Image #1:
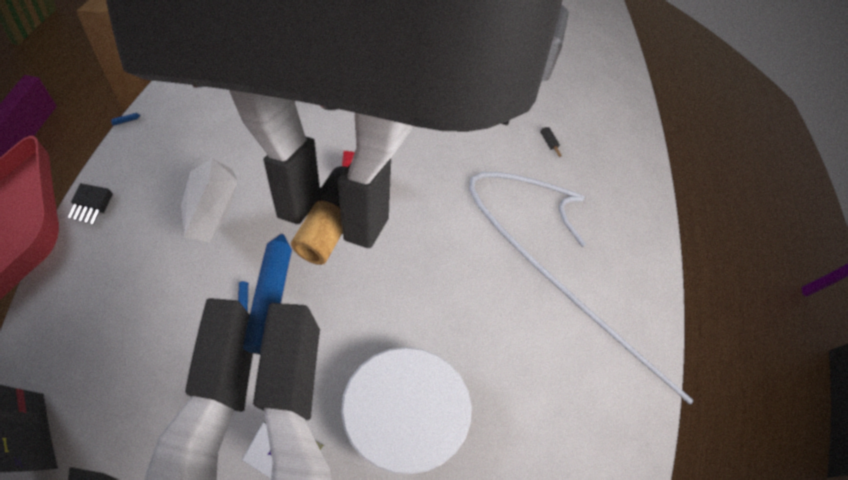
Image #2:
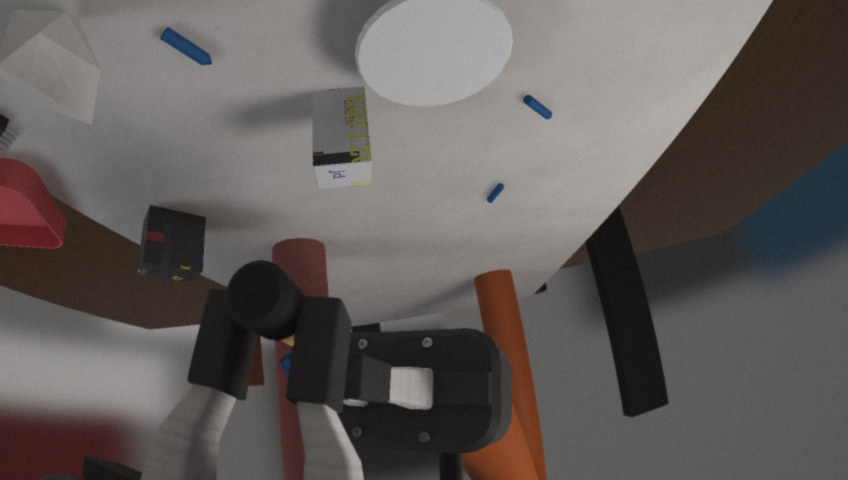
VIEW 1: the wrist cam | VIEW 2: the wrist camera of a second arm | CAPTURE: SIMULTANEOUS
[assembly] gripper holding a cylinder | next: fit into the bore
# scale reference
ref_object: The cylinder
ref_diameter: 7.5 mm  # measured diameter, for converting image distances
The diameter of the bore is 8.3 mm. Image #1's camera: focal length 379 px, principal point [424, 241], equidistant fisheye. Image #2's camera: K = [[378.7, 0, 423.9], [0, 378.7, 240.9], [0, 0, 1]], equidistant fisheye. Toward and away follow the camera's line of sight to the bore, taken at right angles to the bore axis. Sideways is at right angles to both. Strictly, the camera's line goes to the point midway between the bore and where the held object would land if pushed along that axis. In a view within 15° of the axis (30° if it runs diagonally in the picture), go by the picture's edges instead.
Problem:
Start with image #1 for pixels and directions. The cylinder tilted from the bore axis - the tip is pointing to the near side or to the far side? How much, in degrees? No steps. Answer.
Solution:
Far side, 11°

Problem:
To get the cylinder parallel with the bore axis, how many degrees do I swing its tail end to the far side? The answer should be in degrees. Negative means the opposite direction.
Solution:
11

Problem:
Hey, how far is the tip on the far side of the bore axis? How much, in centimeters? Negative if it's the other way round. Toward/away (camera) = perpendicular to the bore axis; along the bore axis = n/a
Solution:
-0.68

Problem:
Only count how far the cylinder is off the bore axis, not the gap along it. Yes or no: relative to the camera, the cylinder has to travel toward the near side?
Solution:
No

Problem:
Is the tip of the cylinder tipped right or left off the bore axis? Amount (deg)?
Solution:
Left, 16°

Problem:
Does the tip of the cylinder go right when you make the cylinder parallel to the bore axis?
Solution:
Yes

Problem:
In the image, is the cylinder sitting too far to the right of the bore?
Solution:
No

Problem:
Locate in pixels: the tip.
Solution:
[282, 235]

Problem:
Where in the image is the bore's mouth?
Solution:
[307, 253]

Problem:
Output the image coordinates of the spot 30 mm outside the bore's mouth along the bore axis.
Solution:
[259, 339]

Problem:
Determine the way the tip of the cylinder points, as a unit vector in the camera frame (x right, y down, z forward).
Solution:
[0.00, -0.82, 0.57]

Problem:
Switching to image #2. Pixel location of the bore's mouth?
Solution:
[298, 325]

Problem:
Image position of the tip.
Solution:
[281, 360]

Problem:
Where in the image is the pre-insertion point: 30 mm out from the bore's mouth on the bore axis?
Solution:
[323, 343]

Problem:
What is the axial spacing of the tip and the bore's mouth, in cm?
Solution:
0.23 cm

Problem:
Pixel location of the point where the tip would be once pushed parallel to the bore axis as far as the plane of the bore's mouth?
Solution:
[278, 359]

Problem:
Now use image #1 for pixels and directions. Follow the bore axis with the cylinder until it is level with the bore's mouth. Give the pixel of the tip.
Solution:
[286, 228]

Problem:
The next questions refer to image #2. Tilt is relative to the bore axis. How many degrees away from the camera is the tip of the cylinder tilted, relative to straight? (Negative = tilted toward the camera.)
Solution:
18°

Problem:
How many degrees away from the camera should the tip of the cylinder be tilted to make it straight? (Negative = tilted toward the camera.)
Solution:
-18°

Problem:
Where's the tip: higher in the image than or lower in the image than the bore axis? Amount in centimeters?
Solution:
Lower, 1.15 cm
